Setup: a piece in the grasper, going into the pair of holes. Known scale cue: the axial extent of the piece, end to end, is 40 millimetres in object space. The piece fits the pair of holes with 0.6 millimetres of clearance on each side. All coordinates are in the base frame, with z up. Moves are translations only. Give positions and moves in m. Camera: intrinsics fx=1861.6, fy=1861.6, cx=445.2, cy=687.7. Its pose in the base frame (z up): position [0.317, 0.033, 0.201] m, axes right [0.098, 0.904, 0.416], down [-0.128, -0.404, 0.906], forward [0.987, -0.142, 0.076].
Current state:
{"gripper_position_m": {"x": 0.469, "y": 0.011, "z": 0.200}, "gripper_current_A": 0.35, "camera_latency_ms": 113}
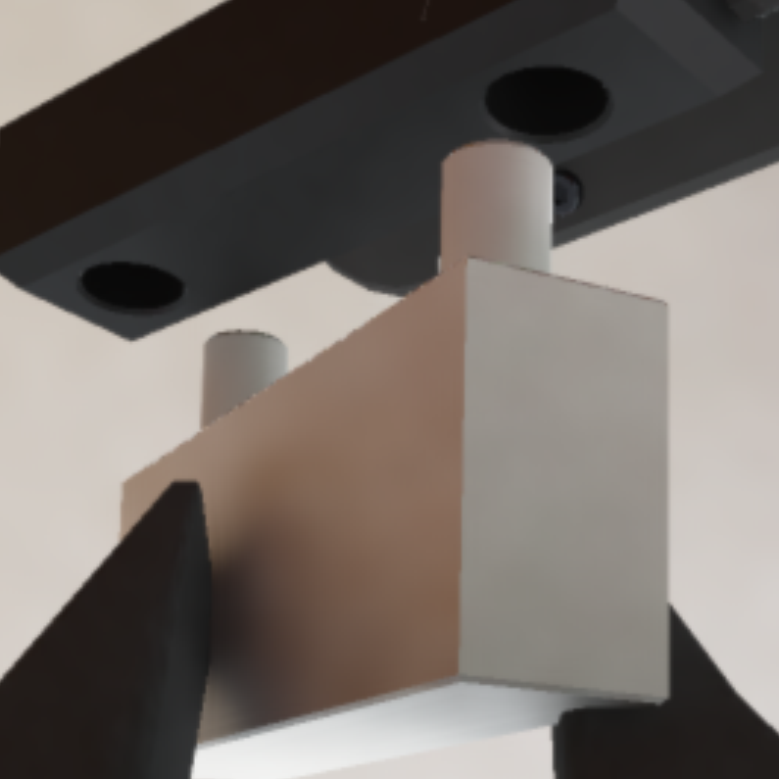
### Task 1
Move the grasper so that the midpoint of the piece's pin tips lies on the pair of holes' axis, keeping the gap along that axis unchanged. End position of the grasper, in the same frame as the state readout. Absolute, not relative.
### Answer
{"x": 0.465, "y": 0.009, "z": 0.198}
